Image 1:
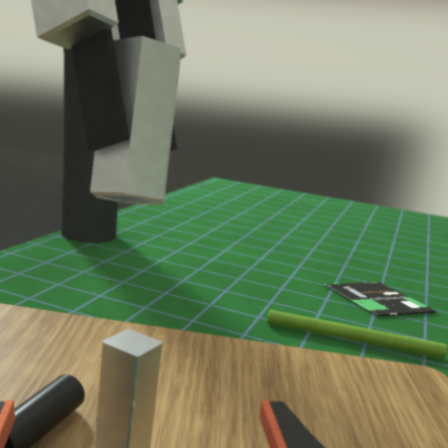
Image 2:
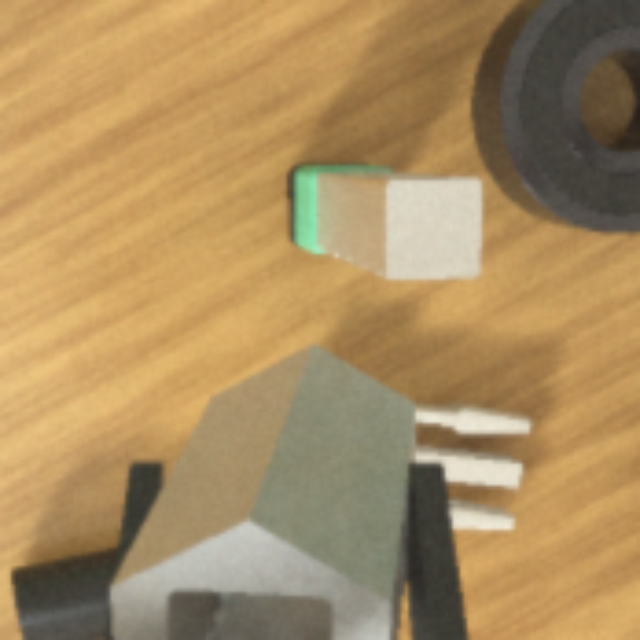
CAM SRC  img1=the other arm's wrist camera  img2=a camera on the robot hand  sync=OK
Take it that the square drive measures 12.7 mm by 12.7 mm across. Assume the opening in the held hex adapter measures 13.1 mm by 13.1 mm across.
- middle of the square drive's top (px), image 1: [132, 342]
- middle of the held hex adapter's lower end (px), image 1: [127, 199]
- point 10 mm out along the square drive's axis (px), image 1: [136, 309]
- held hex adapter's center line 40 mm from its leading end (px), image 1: [142, 71]
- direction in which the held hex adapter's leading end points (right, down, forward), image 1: [-0.12, 0.99, 0.01]
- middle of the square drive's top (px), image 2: [434, 229]
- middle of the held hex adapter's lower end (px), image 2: [313, 455]
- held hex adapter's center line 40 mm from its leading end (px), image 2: [261, 630]
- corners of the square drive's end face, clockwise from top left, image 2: [386, 180], [482, 178], [480, 277], [385, 280]
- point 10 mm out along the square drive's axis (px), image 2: [454, 234]
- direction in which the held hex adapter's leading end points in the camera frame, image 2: [0.13, -0.40, 0.91]
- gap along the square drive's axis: 34.1 mm
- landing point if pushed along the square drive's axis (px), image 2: [270, 400]
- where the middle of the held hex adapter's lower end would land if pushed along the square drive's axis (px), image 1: [119, 300]

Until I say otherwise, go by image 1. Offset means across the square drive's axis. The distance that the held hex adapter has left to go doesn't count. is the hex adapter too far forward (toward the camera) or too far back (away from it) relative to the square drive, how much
too far back, 30.3 mm

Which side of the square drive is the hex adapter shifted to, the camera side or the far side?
The far side, 30.3 mm.

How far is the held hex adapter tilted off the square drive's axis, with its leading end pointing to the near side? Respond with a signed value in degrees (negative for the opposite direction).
18

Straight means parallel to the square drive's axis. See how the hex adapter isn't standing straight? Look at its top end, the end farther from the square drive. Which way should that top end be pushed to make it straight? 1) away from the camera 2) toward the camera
2

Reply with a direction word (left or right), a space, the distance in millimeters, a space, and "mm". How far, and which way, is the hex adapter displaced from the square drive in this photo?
left 5.3 mm

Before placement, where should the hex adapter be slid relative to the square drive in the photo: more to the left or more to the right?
It should be slid more to the right.

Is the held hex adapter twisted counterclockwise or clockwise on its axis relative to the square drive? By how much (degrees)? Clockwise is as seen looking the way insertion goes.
0°

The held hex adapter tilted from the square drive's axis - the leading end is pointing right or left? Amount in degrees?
left, 1°

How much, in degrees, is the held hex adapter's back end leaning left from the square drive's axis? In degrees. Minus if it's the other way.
-1
